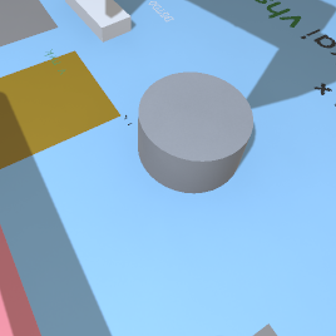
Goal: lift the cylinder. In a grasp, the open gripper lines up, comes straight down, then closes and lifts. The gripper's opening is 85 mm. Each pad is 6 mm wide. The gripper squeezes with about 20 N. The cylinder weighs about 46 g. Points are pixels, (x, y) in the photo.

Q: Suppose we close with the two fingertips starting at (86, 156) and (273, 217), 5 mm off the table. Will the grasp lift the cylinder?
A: No
